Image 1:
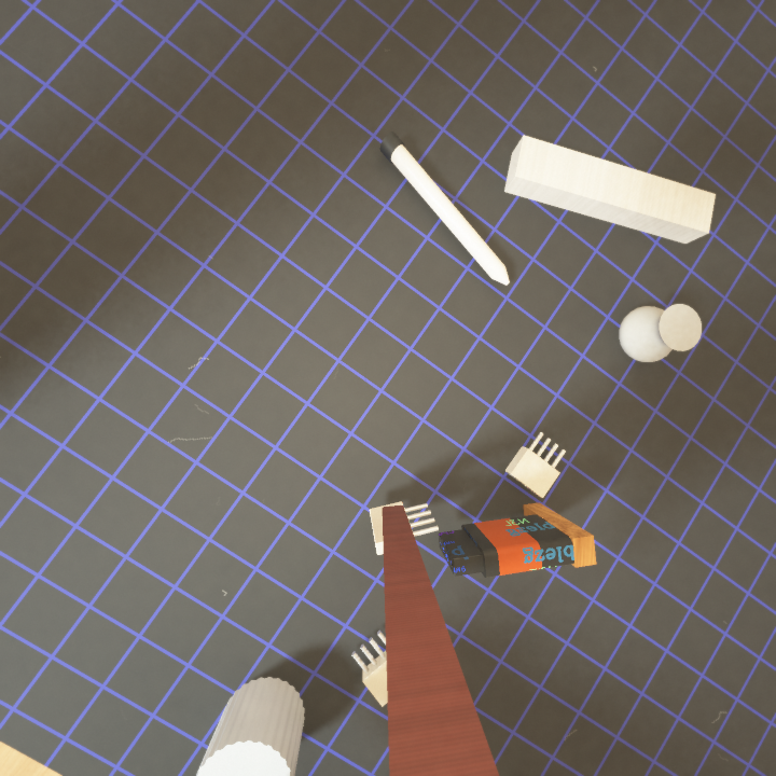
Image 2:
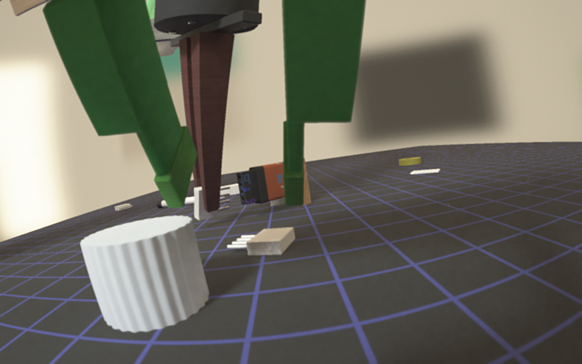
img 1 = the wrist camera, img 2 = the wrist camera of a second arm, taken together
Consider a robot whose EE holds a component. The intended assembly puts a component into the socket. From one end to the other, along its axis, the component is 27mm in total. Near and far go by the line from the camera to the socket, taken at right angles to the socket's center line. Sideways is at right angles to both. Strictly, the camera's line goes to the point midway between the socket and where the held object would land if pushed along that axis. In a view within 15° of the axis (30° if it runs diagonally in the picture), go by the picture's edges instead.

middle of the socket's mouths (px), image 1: (445, 552)
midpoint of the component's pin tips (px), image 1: (432, 516)
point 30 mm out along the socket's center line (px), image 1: (376, 562)
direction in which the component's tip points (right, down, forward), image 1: [0.98, -0.18, 0.13]
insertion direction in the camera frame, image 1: [0.99, -0.09, 0.10]
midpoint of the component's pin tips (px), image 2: (229, 197)
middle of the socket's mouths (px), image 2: (241, 188)
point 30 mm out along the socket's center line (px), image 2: (202, 197)
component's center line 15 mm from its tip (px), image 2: (211, 201)
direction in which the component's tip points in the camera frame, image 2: [0.68, -0.14, 0.72]
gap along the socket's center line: 0.003 m
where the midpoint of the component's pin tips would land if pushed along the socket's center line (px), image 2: (232, 196)
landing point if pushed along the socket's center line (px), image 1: (438, 515)
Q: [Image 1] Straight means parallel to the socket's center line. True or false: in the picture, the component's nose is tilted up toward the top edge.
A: True
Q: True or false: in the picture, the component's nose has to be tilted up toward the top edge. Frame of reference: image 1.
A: False
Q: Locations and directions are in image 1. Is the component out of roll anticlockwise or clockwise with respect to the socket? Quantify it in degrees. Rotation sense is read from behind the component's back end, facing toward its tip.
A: 17° clockwise
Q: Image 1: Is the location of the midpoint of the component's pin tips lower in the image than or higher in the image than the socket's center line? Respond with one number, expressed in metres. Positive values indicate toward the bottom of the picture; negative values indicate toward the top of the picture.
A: -0.015
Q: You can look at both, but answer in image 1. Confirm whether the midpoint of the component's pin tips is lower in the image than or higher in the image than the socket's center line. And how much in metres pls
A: 0.015 m higher
